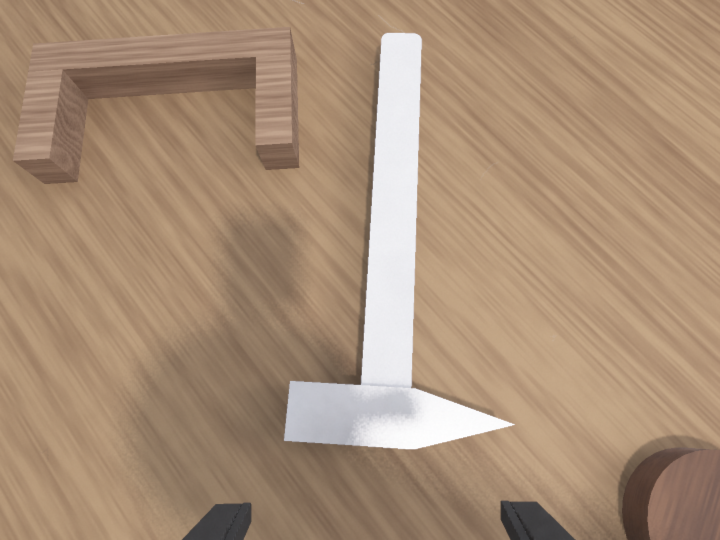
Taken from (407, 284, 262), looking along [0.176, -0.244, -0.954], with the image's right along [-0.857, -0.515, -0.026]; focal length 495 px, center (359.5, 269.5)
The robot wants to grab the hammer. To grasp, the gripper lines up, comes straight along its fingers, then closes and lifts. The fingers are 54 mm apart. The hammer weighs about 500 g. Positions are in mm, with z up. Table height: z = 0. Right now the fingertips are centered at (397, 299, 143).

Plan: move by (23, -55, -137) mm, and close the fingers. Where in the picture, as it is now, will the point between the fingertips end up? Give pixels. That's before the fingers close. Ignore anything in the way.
(390, 342)

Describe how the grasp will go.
It's held firmly, and lifts cleanly.
